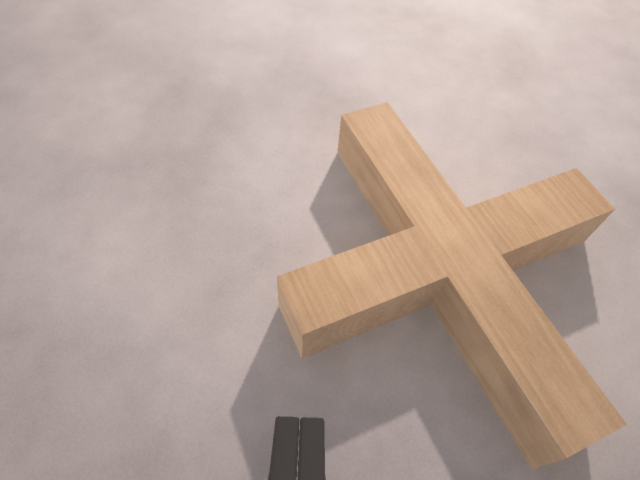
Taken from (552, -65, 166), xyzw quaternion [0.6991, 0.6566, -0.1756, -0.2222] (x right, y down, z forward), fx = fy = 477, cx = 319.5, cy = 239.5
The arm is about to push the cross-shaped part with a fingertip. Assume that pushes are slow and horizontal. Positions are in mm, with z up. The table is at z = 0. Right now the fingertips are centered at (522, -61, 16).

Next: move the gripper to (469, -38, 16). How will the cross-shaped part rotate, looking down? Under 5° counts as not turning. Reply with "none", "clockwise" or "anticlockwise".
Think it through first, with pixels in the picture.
The push goes from (299, 426) to (356, 269).
In the picture, it goes mostly up.
The center of mass is at (448, 256). Projected to the push's height, it's at (451, 251).
The push's line passes left of the center of mass.
Pushing up, left of the center of mass, turns it clockwise.
Answer: clockwise
